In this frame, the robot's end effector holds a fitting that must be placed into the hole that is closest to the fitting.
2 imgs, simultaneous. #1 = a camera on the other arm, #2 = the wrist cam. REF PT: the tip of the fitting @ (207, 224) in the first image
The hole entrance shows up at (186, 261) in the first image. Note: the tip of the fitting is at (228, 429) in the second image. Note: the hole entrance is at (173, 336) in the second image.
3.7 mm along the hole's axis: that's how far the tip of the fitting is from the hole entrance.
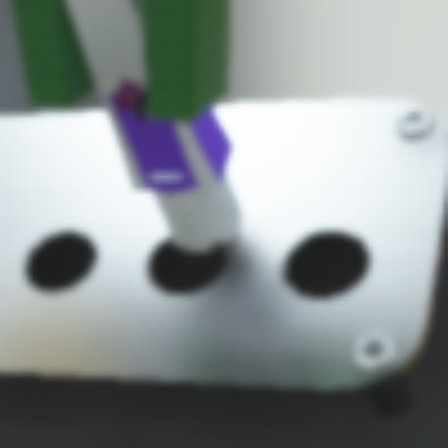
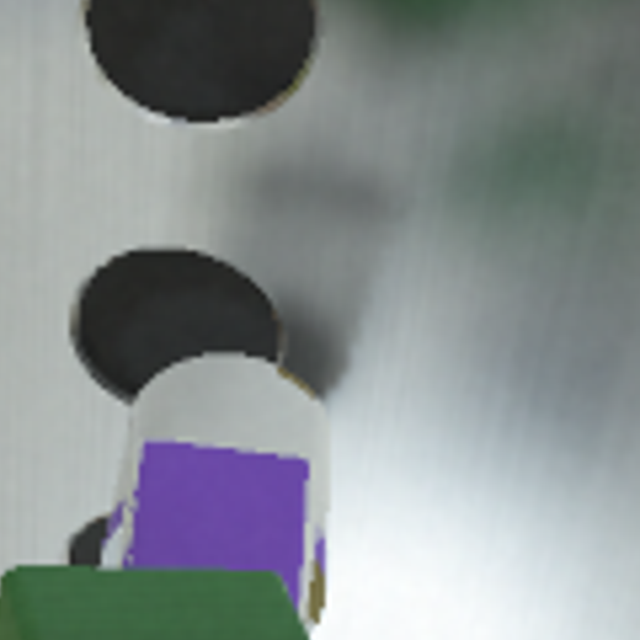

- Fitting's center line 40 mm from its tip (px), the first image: (115, 12)
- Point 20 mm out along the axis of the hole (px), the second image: (86, 543)
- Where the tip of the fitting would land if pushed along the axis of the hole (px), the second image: (240, 394)
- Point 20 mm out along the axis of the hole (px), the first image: (145, 177)
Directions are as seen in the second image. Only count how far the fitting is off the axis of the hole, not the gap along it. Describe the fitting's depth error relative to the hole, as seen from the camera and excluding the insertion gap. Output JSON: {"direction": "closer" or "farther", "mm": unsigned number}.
{"direction": "farther", "mm": 2.5}
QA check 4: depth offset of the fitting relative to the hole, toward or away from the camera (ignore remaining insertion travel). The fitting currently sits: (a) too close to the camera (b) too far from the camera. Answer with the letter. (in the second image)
b
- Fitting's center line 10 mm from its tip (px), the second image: (216, 531)
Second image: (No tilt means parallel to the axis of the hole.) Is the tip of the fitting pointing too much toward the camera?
No
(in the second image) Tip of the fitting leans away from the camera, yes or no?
Yes
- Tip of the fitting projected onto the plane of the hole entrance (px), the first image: (214, 239)
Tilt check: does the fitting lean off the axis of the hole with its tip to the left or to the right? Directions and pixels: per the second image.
Left
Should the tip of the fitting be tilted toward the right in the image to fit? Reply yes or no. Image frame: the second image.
yes
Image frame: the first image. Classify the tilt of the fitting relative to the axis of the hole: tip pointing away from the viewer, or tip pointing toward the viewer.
Toward
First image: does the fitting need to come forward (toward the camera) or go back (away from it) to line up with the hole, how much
forward, 1.7 mm
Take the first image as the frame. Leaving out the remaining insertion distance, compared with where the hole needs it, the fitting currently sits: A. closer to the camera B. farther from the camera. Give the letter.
B
